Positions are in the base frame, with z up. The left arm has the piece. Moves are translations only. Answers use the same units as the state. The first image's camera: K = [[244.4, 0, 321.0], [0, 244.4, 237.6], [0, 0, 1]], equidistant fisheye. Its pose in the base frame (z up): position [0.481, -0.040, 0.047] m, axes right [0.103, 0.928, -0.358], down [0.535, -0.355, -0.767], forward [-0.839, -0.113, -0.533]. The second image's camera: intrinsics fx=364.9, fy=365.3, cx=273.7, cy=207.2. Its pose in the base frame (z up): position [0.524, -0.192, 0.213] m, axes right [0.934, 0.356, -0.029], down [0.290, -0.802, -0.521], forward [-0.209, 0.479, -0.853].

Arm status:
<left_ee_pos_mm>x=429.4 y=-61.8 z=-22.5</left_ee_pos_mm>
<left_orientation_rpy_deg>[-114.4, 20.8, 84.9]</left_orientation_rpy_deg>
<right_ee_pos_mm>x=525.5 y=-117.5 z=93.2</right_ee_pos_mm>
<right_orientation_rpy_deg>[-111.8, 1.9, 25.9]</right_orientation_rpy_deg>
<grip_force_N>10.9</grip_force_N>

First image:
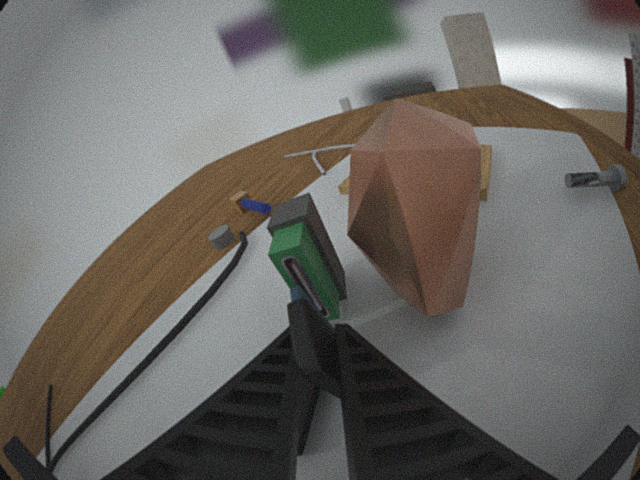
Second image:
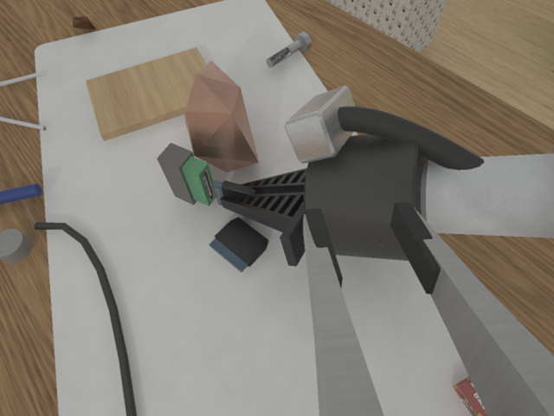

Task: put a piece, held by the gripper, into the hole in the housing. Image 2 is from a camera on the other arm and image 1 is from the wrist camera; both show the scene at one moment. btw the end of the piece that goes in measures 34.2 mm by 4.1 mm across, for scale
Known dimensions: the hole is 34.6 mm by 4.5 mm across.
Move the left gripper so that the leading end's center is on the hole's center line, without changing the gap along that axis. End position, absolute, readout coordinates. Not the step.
x=429.3 y=-62.3 z=-16.1
